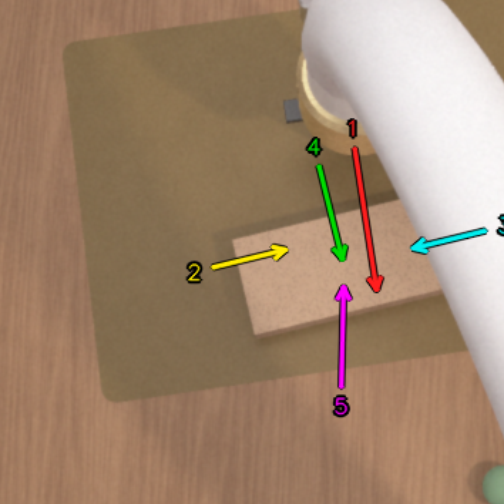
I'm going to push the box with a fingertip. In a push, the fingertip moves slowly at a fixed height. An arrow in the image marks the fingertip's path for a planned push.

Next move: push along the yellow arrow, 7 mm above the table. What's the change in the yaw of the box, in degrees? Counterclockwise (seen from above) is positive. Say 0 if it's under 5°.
-10
